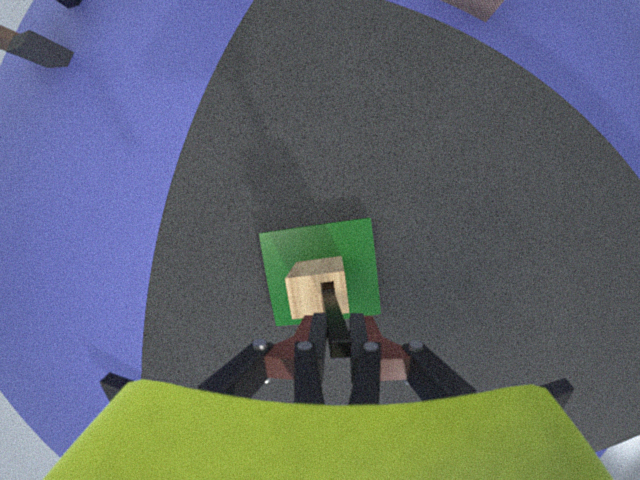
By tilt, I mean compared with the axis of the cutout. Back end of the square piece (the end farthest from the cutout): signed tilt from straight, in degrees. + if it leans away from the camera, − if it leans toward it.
-3°
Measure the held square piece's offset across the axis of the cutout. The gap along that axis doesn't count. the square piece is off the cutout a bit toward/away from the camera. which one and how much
away, 3.8 mm
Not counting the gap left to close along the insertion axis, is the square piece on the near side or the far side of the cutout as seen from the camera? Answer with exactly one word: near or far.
far
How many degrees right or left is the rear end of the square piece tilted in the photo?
5° right.
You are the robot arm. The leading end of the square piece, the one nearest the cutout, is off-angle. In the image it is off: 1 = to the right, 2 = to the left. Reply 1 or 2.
2
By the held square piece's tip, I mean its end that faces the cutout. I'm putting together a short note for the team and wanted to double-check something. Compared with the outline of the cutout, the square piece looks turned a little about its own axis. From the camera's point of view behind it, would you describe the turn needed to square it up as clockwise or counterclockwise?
Counterclockwise
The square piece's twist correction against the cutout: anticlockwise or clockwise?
The twist correction is anticlockwise.
